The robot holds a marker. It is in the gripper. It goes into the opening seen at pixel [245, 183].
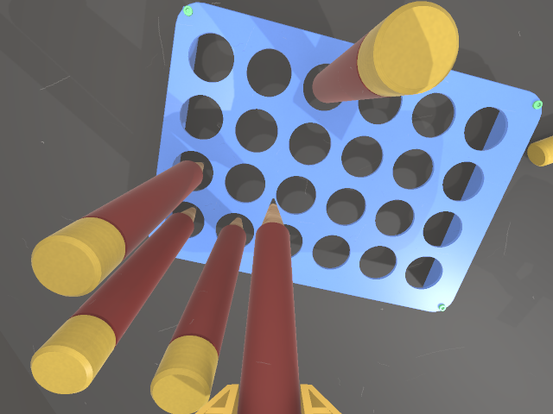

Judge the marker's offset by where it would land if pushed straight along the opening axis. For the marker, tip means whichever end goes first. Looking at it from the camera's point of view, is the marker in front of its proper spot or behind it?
behind
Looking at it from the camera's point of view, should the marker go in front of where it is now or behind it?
front
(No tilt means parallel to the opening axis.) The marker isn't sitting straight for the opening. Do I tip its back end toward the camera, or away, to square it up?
Toward
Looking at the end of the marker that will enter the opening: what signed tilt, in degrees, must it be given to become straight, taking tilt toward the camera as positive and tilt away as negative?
-12°
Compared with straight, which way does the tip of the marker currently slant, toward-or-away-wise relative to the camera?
Toward the camera
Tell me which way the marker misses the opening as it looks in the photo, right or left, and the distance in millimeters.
Right, 17 millimeters
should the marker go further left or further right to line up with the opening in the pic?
further left
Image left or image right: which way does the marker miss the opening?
Image right
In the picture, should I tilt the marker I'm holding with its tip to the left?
No
